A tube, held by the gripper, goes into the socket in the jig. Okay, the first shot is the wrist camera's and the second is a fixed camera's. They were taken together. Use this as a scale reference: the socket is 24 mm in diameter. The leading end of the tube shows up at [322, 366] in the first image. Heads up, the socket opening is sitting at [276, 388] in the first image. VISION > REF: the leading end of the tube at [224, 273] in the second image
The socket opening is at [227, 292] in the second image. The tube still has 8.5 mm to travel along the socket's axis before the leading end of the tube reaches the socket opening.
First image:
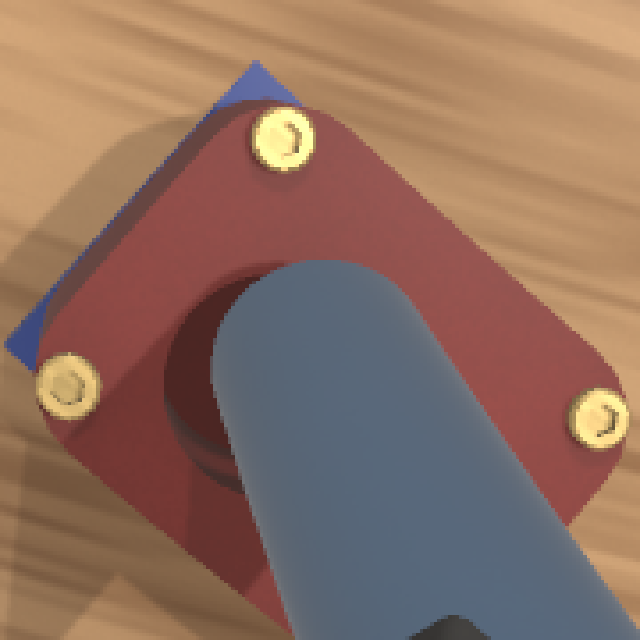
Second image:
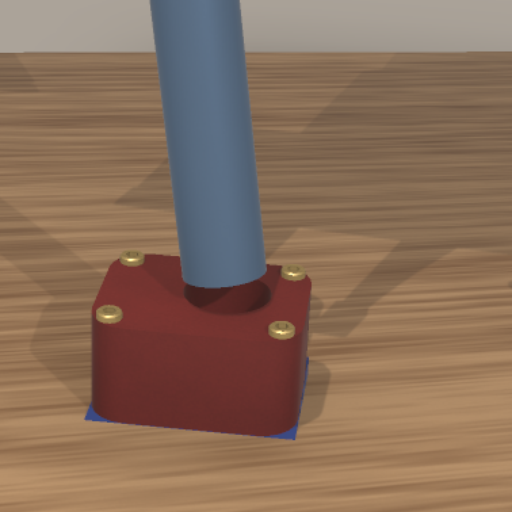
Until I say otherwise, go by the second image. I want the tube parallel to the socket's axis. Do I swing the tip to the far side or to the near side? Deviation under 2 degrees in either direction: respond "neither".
Far side
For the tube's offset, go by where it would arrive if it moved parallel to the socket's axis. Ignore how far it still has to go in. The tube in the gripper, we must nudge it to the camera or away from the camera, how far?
Away from the camera, 5.2 mm.
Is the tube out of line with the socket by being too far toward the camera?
Yes
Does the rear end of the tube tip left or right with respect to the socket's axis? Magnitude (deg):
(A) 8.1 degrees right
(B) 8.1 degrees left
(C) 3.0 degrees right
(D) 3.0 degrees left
B
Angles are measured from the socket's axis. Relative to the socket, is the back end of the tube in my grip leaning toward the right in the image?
No
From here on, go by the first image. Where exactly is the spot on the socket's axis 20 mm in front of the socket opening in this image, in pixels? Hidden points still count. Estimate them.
[298, 424]
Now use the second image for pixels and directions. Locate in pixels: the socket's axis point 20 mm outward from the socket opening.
[230, 225]
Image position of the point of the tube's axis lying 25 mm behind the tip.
[214, 182]
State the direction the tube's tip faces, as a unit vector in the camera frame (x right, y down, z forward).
[0.09, 0.93, 0.35]
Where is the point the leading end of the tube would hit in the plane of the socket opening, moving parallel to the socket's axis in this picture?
[223, 301]
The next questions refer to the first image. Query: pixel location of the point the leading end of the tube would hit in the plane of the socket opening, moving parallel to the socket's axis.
[312, 353]
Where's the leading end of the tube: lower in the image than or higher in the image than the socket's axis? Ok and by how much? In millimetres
3.6 mm higher
